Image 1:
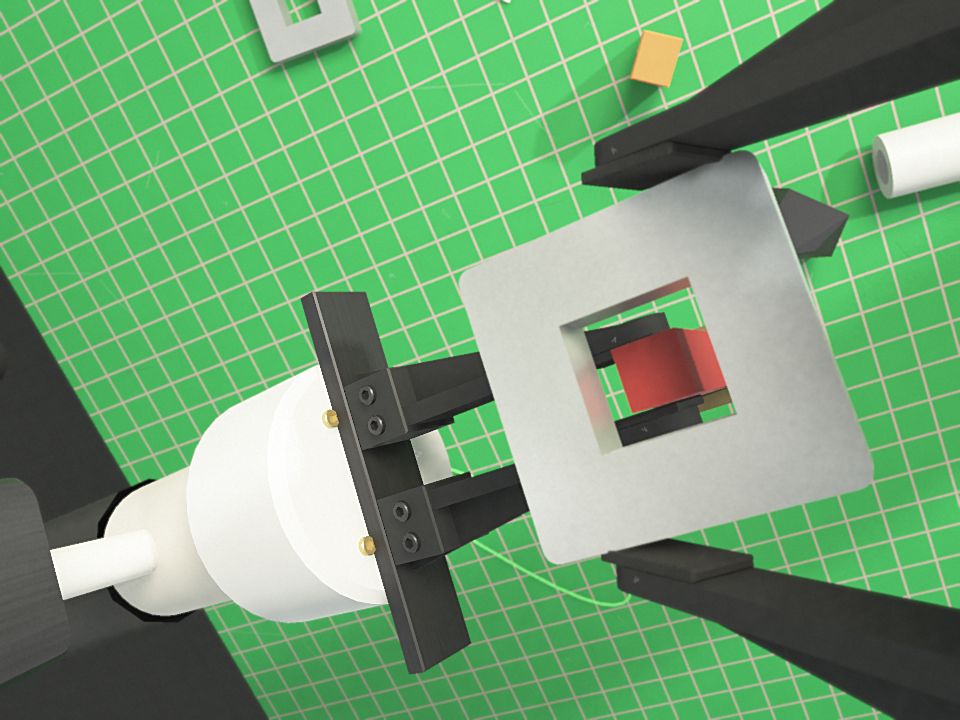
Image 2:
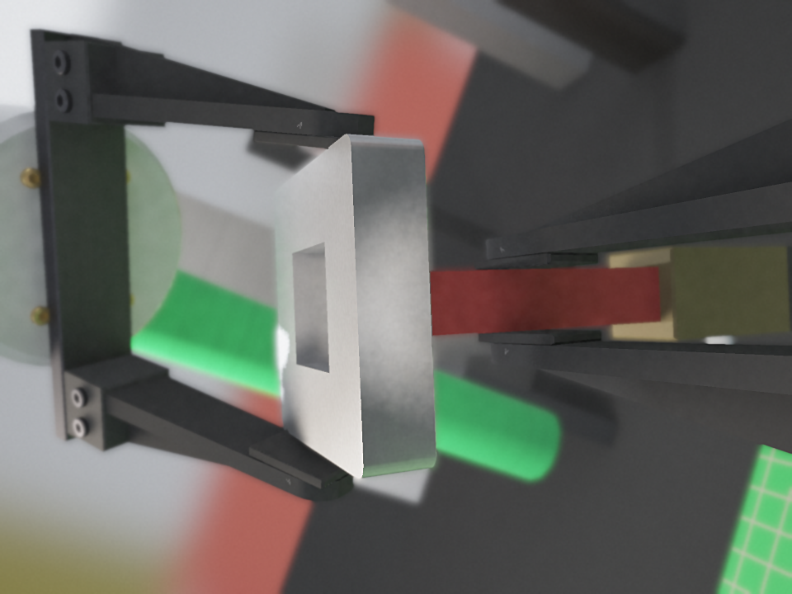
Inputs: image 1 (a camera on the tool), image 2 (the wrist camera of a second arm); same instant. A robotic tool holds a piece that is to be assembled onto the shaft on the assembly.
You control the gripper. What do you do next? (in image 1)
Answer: It's lined up and straight, so push it straight on.
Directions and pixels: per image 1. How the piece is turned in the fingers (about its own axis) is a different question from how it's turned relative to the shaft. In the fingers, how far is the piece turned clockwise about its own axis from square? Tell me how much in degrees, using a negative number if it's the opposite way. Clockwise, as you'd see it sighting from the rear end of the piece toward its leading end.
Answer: -16
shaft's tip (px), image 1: (652, 370)
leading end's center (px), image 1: (661, 366)
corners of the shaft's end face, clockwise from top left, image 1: (610, 350), (673, 327), (696, 392), (632, 413)
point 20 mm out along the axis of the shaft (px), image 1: (622, 373)
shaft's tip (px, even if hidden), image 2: (396, 305)
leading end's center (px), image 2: (371, 305)
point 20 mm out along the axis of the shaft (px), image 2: (294, 309)
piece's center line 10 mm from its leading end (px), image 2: (322, 307)
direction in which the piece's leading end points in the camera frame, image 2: [0.92, -0.03, 0.39]
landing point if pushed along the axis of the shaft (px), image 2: (390, 305)
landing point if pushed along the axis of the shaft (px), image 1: (666, 366)
